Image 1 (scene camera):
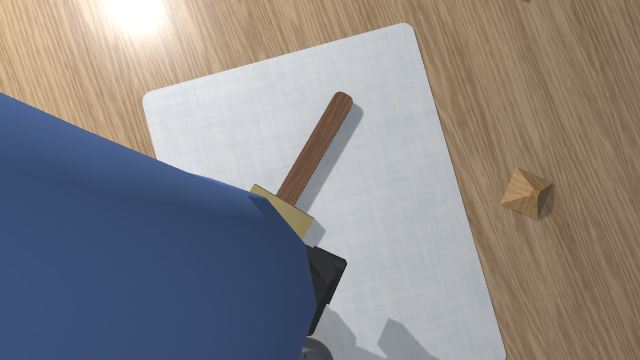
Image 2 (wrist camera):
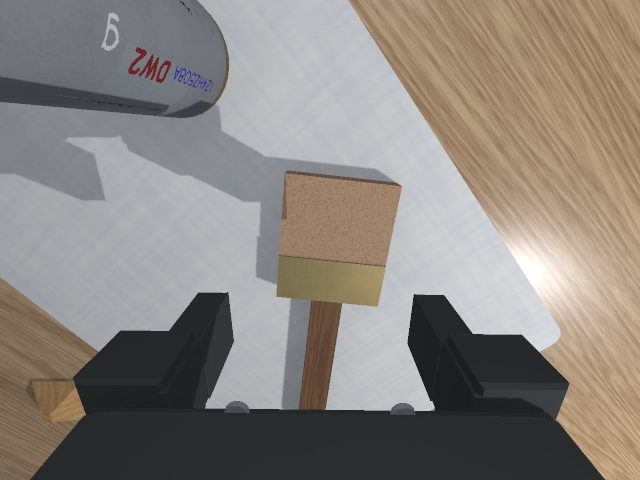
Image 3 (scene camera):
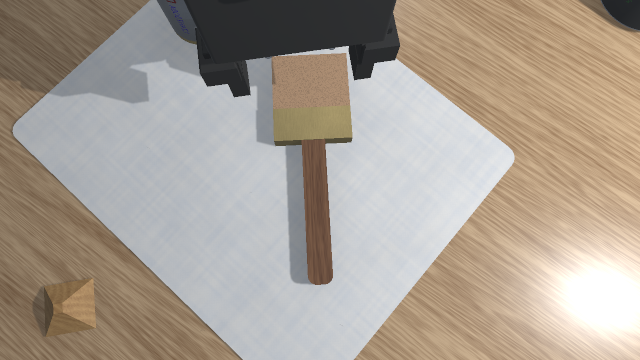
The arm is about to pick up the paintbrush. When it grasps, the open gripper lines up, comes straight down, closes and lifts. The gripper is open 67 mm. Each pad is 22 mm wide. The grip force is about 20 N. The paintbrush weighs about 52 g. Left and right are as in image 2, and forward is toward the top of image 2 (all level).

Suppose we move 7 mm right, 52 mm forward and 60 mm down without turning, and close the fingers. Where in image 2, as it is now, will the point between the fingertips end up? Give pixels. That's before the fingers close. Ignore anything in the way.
(335, 159)

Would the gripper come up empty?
Yes
